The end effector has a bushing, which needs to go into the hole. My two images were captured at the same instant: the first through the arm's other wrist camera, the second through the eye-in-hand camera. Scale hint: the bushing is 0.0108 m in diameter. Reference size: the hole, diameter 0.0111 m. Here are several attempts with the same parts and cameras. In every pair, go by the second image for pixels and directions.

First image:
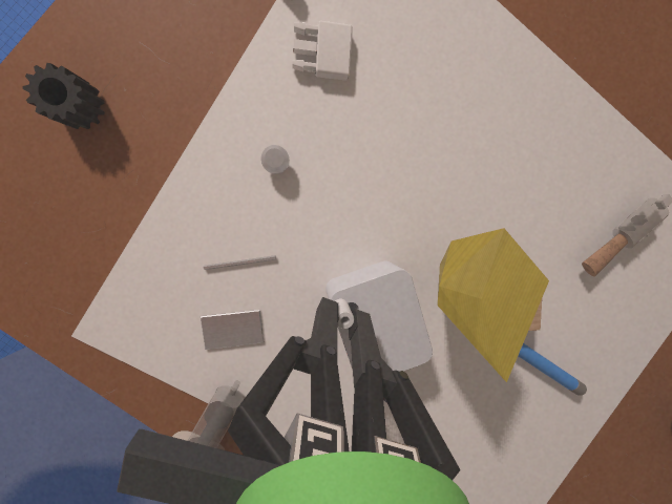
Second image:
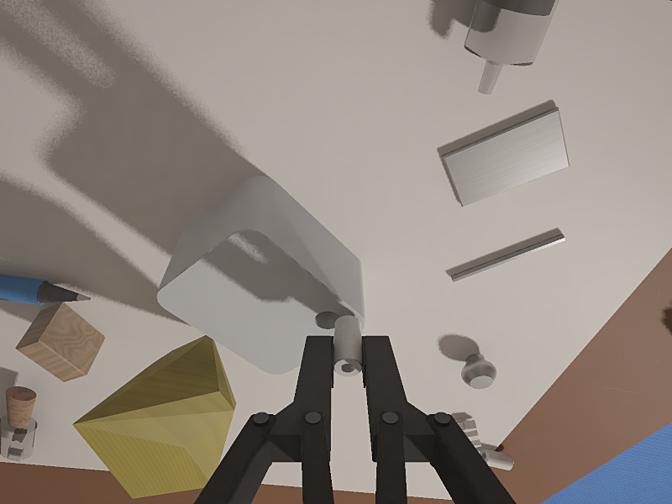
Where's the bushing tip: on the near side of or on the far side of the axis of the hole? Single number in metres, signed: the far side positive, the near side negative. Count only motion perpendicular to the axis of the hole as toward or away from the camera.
0.000

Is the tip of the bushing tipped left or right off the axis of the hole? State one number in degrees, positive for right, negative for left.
1
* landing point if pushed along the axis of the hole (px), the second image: (347, 320)

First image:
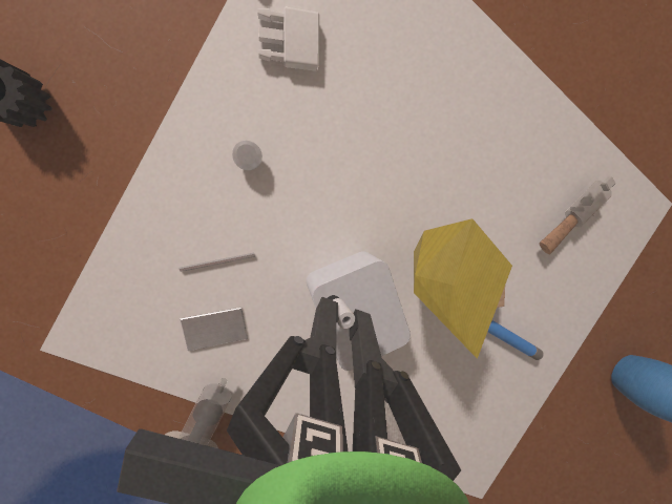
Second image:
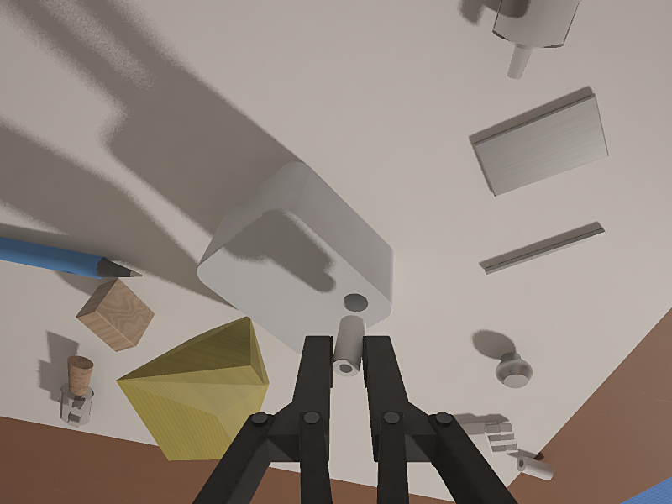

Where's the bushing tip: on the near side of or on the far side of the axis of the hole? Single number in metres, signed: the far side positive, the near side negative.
0.002

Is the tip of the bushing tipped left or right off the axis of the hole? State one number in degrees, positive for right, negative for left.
2
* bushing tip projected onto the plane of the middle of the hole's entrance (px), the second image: (355, 305)

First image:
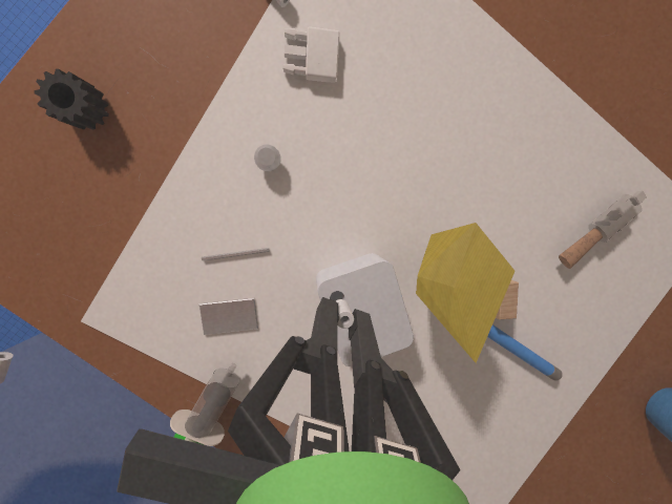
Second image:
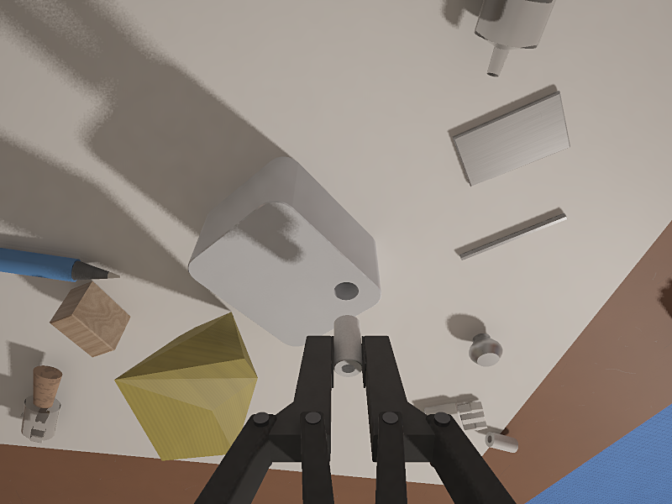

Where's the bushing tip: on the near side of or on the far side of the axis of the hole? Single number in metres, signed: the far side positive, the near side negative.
0.000

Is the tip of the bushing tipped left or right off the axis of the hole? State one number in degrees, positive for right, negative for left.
0
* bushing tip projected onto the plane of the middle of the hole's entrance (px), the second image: (346, 291)

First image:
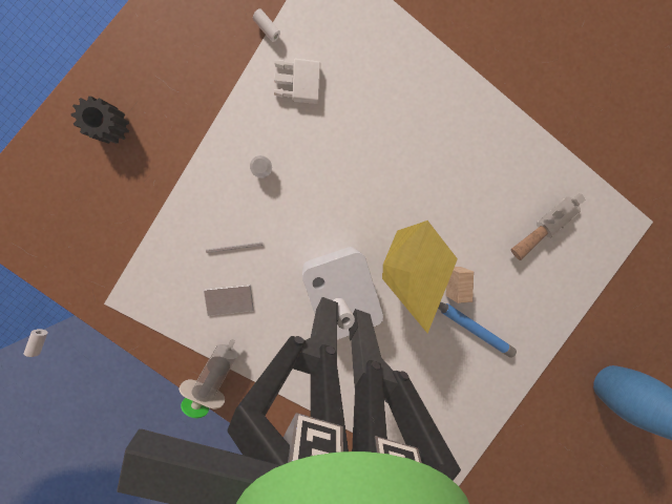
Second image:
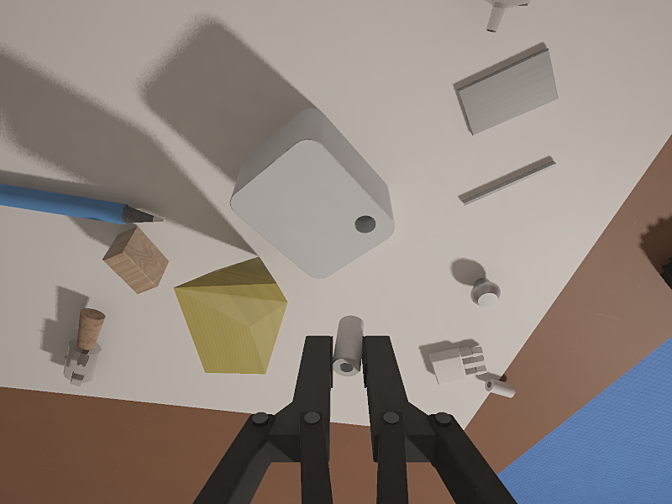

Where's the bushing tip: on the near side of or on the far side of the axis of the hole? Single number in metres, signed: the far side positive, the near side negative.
0.004

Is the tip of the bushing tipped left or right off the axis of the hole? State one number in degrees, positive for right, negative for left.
7
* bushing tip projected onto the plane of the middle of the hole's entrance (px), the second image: (348, 232)
